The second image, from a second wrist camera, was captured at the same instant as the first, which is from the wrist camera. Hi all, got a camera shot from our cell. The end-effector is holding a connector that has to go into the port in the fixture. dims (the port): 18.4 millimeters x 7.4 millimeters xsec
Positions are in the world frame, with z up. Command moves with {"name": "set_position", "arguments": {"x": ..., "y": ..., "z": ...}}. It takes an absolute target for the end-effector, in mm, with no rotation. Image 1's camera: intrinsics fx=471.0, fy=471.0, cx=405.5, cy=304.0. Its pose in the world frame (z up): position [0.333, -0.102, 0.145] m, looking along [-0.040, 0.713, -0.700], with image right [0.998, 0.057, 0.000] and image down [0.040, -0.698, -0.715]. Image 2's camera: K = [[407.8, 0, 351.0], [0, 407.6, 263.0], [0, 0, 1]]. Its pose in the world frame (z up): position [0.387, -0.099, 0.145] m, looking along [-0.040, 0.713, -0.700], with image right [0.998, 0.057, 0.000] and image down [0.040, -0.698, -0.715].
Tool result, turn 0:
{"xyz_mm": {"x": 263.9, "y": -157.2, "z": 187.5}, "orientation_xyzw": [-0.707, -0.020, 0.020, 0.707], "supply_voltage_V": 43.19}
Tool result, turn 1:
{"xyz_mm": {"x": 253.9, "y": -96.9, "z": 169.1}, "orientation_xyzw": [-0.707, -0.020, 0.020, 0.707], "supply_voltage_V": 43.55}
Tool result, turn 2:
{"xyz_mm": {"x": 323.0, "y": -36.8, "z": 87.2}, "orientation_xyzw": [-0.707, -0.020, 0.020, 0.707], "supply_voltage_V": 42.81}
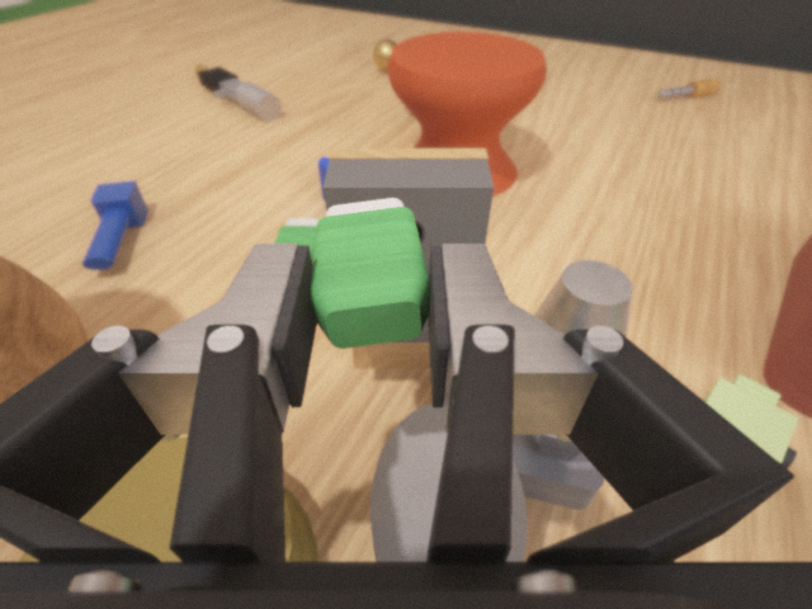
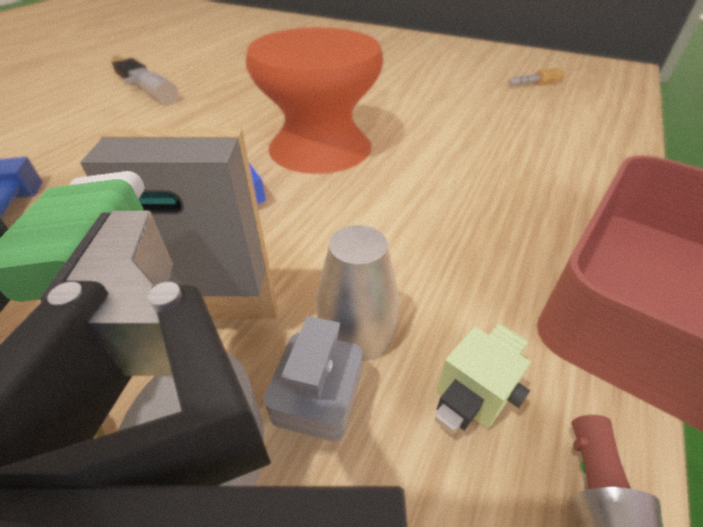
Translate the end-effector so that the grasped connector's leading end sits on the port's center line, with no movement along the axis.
{"name": "set_position", "arguments": {"x": 327.0, "y": -36.6, "z": 76.1}}
